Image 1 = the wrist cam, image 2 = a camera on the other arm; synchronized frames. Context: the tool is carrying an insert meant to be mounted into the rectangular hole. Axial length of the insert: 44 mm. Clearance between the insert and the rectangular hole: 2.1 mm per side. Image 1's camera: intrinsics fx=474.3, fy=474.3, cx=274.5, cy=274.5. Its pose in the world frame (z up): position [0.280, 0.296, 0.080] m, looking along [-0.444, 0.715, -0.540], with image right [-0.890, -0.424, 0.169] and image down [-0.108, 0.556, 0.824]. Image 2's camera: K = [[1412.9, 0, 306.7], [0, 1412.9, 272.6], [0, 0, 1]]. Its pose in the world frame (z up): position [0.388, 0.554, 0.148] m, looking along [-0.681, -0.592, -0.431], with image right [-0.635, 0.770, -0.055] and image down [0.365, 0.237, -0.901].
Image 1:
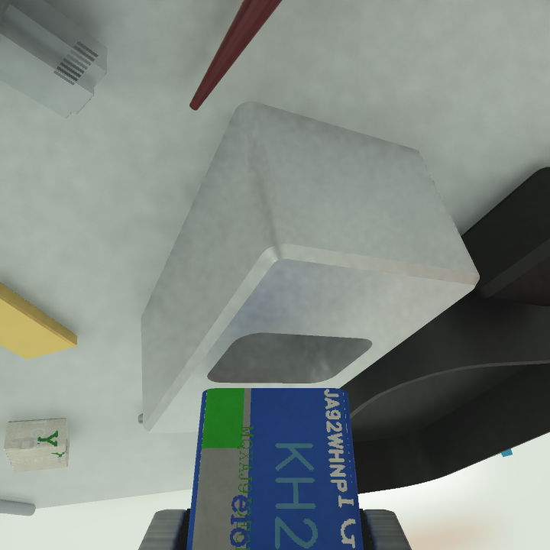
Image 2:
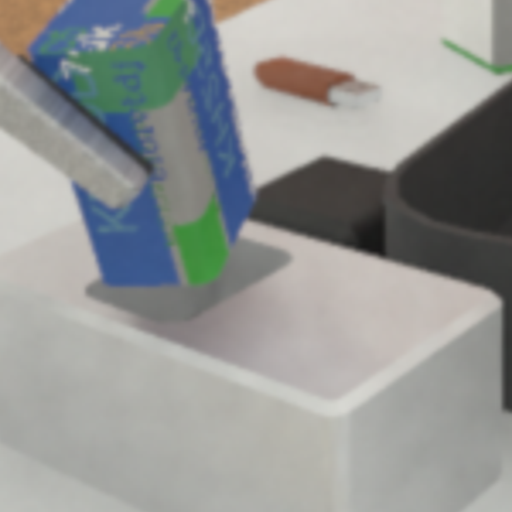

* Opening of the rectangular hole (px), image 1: (290, 361)
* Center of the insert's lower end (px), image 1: (275, 409)
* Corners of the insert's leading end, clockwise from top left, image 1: (200, 388), (349, 388), (338, 426), (211, 426)
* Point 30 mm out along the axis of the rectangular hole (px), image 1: (318, 501)
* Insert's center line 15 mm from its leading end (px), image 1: (275, 480)
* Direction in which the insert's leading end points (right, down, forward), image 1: [0.00, -0.78, 0.62]
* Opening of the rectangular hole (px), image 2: (190, 273)
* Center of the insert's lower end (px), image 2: (181, 235)
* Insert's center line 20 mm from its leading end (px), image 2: (154, 136)
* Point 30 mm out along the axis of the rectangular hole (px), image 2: (174, 117)
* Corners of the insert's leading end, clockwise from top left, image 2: (152, 191), (261, 187), (214, 285), (96, 286)
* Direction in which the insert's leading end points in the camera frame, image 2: [0.18, 0.82, 0.55]
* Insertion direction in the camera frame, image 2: [0.05, 0.90, 0.43]
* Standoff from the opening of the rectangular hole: 10.0 mm
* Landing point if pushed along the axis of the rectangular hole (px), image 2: (186, 286)
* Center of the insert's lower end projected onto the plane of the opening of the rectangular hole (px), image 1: (267, 366)
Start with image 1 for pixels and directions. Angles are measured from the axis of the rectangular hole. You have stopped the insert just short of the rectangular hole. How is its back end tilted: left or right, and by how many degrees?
Left, 9.3°
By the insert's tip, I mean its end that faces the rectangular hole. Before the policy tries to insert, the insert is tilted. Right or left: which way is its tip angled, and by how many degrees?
Right, 9.3 degrees
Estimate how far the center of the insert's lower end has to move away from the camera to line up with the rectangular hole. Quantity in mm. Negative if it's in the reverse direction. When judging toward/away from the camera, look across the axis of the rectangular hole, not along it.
-0.7
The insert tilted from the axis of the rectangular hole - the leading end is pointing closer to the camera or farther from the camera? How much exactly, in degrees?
6.0 degrees farther
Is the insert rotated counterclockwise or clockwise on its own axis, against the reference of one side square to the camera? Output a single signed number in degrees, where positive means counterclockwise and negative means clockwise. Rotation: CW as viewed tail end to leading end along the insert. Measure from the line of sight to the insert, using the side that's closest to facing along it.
0.0
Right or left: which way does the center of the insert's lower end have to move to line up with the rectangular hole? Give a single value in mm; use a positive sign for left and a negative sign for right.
-5.3
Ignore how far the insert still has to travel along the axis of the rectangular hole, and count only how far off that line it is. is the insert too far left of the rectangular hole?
yes
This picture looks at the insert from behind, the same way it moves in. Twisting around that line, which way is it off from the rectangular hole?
Counterclockwise.
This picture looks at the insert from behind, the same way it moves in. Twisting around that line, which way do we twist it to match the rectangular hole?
Clockwise.
